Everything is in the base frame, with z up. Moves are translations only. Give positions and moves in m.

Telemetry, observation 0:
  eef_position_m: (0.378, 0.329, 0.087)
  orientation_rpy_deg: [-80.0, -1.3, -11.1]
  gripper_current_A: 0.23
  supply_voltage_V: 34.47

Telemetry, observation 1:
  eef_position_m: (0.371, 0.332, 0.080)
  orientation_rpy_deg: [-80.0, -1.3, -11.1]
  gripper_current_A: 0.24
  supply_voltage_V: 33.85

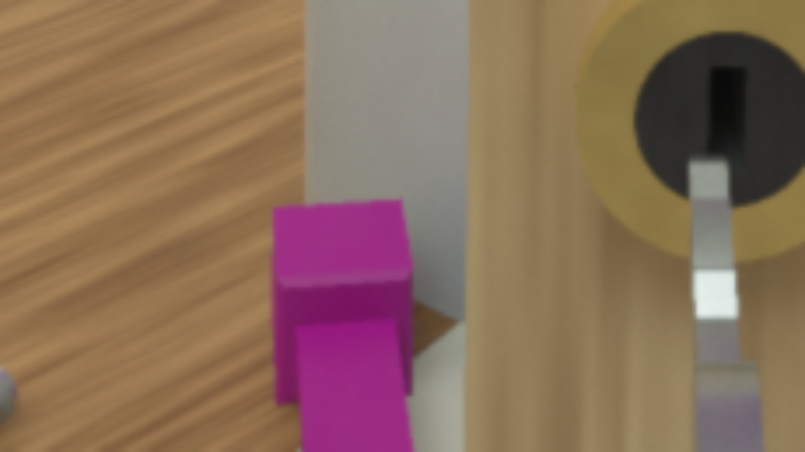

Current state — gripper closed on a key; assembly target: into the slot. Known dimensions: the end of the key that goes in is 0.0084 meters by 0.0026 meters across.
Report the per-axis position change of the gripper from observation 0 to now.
(-0.007, 0.003, -0.007)
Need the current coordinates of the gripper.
(0.371, 0.332, 0.080)
